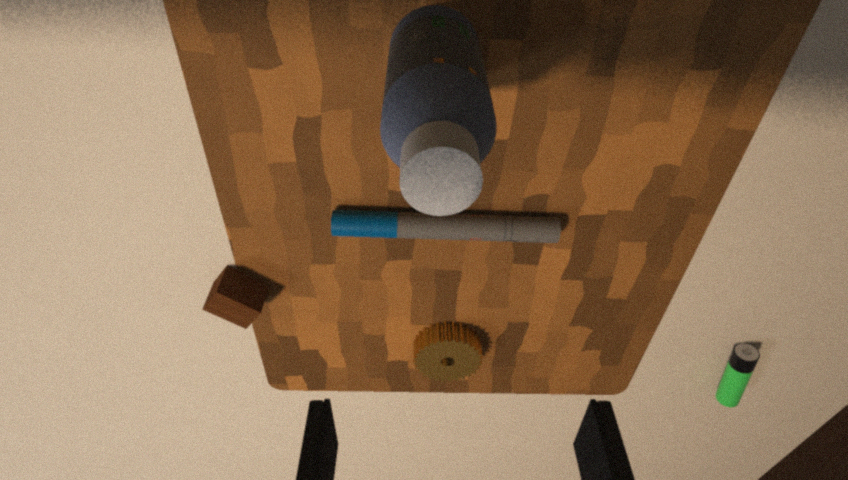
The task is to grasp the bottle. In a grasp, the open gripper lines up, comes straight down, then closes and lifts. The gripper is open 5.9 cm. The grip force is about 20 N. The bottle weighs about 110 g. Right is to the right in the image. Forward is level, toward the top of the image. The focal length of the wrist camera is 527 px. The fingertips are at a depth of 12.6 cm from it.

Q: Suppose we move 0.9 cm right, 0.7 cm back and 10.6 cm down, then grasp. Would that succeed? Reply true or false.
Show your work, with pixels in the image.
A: Open fingertips: (392, 188) and (539, 189)
Their height above the table: 8.9 cm
Way in: clear.
The fingers overlap it by 2.7 cm from their tips.
They meet a corner or a slope.
That's too steep for friction to hold.
Answer: false
